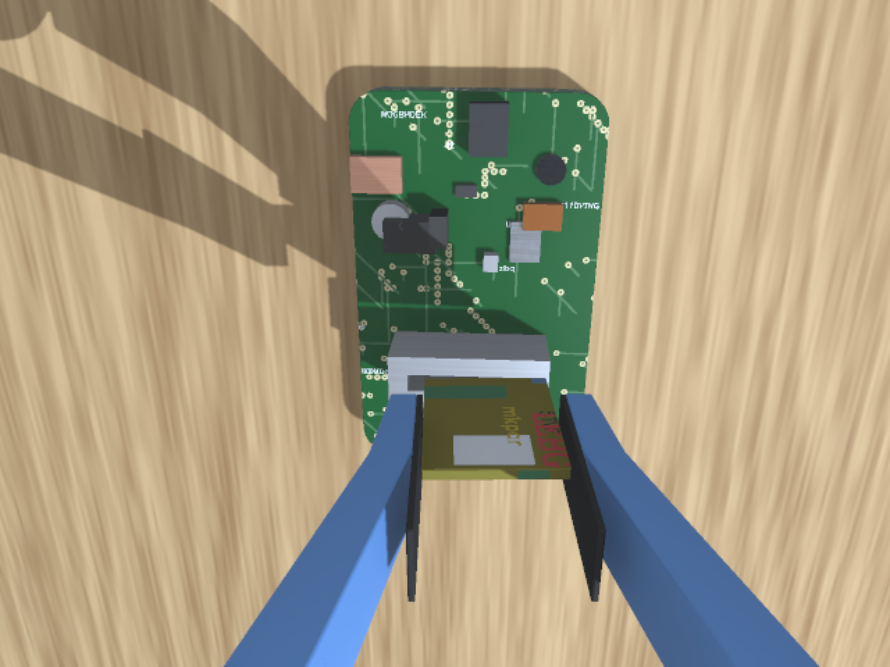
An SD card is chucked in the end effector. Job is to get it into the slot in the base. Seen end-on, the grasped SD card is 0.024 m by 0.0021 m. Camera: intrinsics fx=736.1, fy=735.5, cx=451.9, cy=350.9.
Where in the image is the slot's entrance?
(468, 384)

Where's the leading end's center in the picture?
(485, 382)

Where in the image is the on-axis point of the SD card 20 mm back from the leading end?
(491, 435)

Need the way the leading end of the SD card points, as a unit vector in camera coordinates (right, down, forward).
[-0.02, -0.43, 0.90]

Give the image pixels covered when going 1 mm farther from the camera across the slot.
4.2

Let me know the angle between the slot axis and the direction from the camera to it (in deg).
27

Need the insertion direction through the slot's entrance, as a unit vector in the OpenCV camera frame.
[0.05, -0.41, 0.91]

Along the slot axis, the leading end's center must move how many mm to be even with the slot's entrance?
7 mm

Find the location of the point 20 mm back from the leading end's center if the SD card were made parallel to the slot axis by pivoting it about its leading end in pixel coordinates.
(484, 434)

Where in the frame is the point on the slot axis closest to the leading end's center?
(466, 401)

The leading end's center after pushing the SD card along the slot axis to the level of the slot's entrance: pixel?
(485, 366)

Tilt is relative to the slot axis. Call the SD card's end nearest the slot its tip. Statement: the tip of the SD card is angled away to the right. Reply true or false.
false

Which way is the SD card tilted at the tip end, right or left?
Left

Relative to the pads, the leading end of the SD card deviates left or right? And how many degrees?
1° left

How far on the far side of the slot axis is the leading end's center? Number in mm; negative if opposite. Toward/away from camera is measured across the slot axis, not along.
-5

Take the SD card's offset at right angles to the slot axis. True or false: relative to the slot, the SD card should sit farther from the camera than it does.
True
